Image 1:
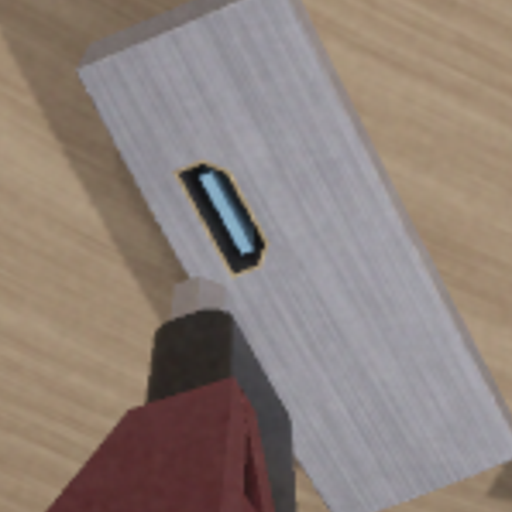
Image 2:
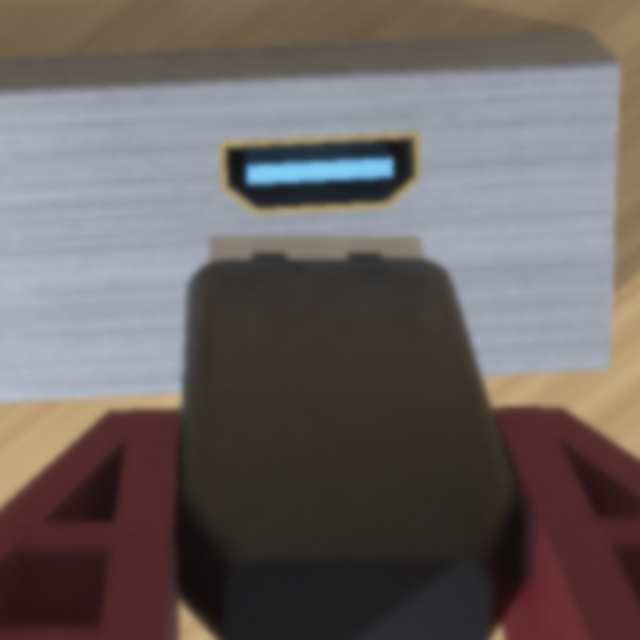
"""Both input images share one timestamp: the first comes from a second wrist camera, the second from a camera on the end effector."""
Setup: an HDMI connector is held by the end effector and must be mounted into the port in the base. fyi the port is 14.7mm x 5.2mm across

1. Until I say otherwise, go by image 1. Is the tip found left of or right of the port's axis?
right
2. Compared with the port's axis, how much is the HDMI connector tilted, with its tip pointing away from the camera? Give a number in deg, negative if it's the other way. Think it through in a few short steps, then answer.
If it were straight, the HDMI connector would be seen about 30° from end-on
It's seen about 33° from end-on
Its back end leans 33 - 30 = 3° farther from the camera, so its tip points closer to the camera
So: -3
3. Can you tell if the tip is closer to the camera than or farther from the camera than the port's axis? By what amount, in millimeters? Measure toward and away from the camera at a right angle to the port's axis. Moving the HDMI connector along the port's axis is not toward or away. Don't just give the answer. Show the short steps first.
Image 1: tip at (225, 329), port at (226, 216)
Image 2: tip at (313, 266), port at (321, 174)
Let g be the gap along the axis, d the offset away from image 1's camera, and s the offset to the right in image 1
s ≈ 1.2 mm
In image 1 it looks 11.6 mm out along the axis: 0.42 g + 0.91 d - 0.01 s = 11.6
In image 2 it looks 5.7 mm out along the axis: 0.3 g - 0.72 d + 0.63 s = 5.7
Solving: g = 22.3 mm, d = 2.4 mm
So: farther, 2.4 mm
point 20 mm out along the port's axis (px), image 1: (216, 297)
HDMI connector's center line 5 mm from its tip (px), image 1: (224, 356)
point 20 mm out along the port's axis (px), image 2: (350, 257)
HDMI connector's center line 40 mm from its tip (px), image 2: (347, 538)
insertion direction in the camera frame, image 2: [-0.06, -0.35, 0.94]
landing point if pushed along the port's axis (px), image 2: (285, 172)
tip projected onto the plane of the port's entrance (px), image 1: (234, 236)
